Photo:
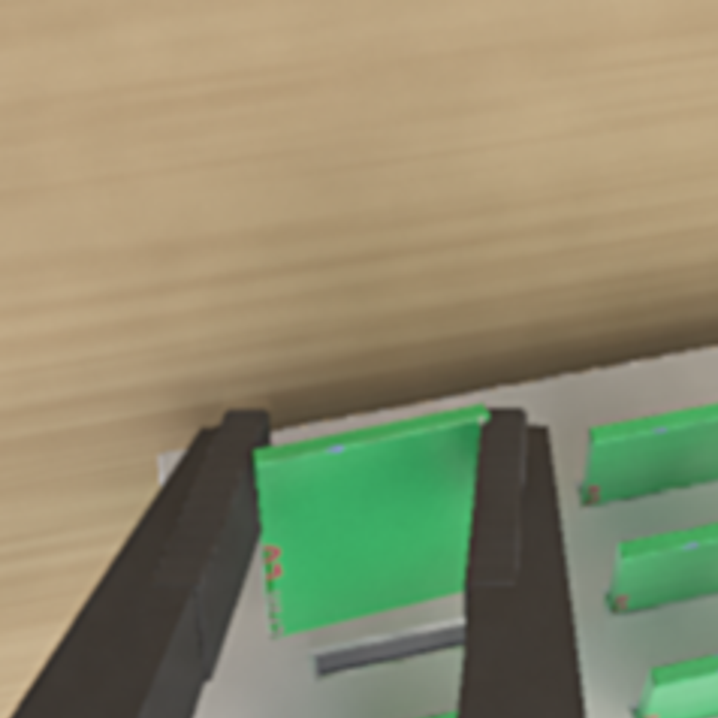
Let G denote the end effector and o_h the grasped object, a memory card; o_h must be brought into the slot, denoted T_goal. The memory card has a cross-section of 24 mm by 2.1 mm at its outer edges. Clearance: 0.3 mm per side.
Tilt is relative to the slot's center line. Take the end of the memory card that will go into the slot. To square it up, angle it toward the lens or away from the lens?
Away from the lens
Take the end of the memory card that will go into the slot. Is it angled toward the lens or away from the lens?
Toward the lens
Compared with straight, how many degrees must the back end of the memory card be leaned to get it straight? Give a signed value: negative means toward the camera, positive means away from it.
-15°
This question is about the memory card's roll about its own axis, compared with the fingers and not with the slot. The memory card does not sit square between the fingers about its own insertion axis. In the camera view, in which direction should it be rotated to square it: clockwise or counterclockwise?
Clockwise
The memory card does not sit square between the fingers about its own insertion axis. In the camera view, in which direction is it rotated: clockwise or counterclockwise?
Counterclockwise
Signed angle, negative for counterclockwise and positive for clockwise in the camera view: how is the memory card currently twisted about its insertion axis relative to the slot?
-6°
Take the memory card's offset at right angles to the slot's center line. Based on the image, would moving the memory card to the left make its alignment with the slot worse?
Yes
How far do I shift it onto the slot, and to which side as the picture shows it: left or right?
4.0 mm to the right
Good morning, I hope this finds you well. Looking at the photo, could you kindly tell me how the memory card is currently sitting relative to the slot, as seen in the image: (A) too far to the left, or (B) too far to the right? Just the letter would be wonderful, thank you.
A
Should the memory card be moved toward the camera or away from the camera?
toward the camera
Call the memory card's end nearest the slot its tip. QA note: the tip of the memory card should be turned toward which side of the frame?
Right
